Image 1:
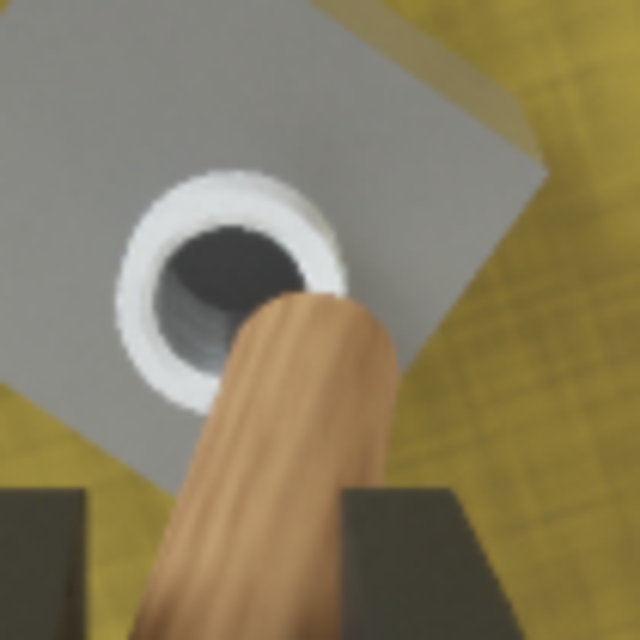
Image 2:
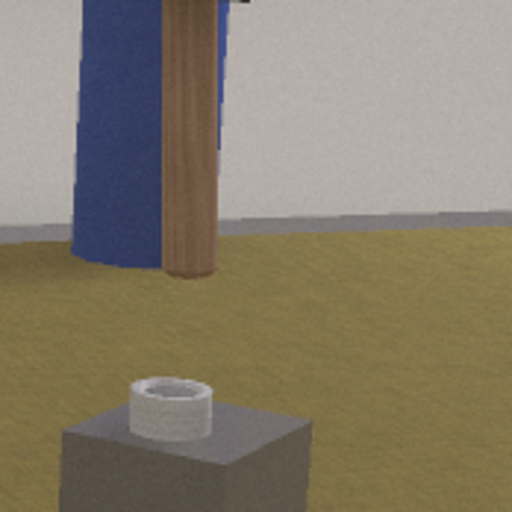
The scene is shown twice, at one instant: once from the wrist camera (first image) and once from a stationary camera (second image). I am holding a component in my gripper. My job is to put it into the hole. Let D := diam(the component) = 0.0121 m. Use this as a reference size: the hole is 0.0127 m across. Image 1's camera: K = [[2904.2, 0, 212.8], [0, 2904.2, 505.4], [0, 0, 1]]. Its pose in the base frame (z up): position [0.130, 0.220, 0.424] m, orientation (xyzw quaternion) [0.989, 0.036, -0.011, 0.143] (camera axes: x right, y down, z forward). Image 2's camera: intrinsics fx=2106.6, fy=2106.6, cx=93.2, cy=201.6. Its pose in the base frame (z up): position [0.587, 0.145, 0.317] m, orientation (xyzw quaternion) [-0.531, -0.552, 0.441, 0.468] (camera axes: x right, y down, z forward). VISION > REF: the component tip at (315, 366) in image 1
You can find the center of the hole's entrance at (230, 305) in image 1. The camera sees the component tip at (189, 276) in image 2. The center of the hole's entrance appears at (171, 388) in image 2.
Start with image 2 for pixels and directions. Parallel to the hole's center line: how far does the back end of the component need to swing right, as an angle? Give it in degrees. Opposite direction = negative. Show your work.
Tip at (189, 276)
50 mm back along its center line: (189, 48)
If it were straight, that would be at (202, 49)
The difference has a component of 13.6 px left
At about 4.63 px/mm, that's 13.6 / 4.63 = 2.9 mm
Its back end leans asin(2.9 / 50) = 3° that way, so its tip points right
Answer: 3
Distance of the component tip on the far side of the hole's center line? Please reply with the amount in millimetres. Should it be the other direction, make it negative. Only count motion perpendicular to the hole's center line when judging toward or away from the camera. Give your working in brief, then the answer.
Image 2: tip at (189, 276), hole at (171, 388)
Image 1: tip at (315, 366), hole at (230, 305)
Let g be the gap along the axis, d the offset away from image 2's camera, and s the offset to the right in image 2
s ≈ 2.5 mm
In image 2 it looks 24.8 mm out along the axis: 0.97 g + 0.26 d = 24.8
In image 1 it looks 6.5 mm across the axis (right is positive): -1.0 d + 0.01 s = 6.5
Solving: g = 27.3 mm, d = -6.5 mm
Answer: -6.5
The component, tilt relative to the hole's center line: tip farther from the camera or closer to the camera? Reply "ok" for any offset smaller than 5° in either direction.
ok
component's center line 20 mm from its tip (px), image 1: (292, 453)
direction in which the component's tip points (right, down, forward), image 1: [0.11, -0.33, 0.94]
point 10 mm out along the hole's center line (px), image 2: (174, 345)
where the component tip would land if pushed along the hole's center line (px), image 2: (182, 397)
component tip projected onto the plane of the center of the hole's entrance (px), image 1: (314, 285)
